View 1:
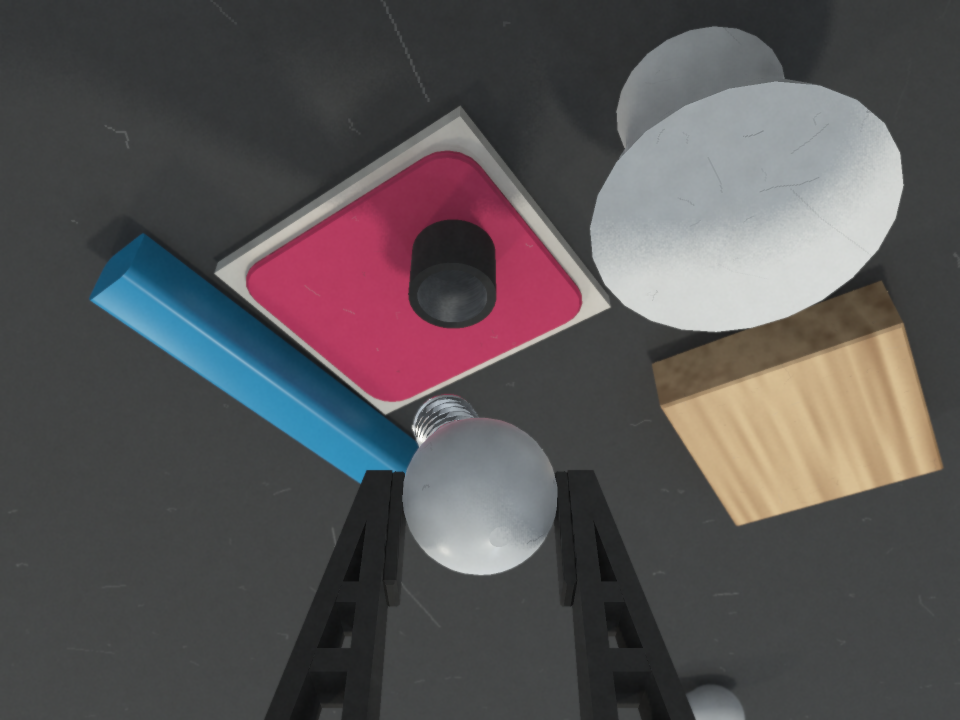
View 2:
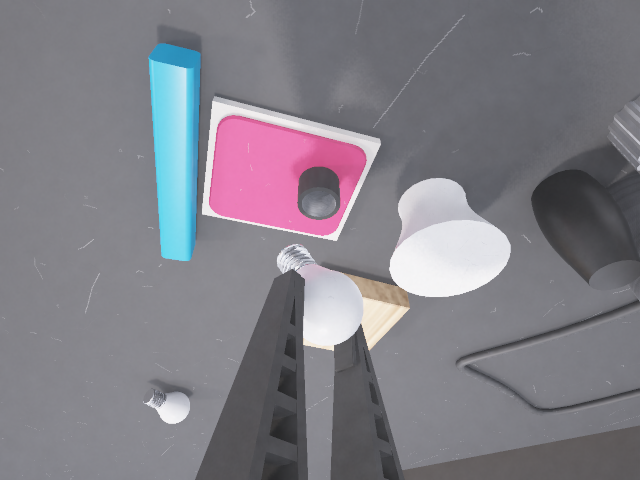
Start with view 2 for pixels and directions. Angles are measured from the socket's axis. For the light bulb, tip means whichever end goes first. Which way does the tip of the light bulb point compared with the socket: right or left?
Left

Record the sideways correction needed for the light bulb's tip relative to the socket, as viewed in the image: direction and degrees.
Right, 28°

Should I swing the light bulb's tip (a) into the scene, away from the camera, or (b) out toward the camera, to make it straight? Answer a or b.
b

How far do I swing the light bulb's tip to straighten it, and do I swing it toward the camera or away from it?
6°, toward the camera

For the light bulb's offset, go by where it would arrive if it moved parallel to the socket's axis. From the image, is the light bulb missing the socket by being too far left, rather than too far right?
Yes

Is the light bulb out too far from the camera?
Yes
